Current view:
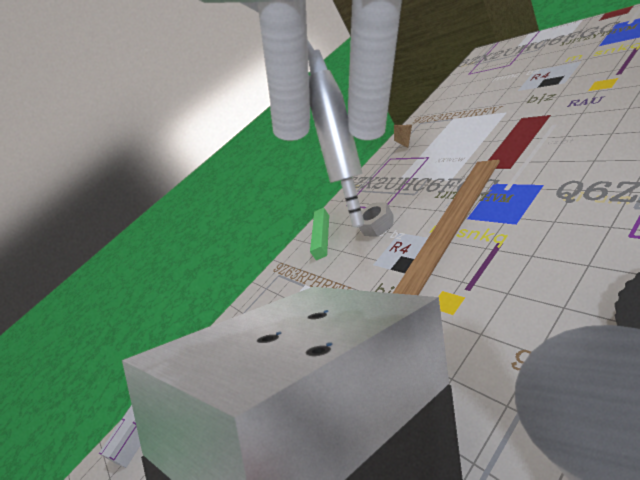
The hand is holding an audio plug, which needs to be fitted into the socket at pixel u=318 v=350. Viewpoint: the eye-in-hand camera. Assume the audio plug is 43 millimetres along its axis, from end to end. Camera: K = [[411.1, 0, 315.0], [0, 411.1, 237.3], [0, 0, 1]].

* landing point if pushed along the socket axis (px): (375,344)
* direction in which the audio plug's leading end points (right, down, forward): [0.26, 0.96, 0.10]
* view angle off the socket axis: 68 deg
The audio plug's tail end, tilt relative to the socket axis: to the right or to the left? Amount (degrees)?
6 deg left
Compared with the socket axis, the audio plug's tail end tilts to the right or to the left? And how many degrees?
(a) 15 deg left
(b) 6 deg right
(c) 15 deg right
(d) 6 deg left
d
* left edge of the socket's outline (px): (311,351)
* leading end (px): (358,226)
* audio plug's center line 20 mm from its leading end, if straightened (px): (348,155)
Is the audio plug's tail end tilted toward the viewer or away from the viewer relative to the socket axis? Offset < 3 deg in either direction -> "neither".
neither
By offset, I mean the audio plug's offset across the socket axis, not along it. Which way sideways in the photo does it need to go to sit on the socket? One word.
left
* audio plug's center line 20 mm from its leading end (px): (340,157)
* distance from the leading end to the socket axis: 17.0 mm
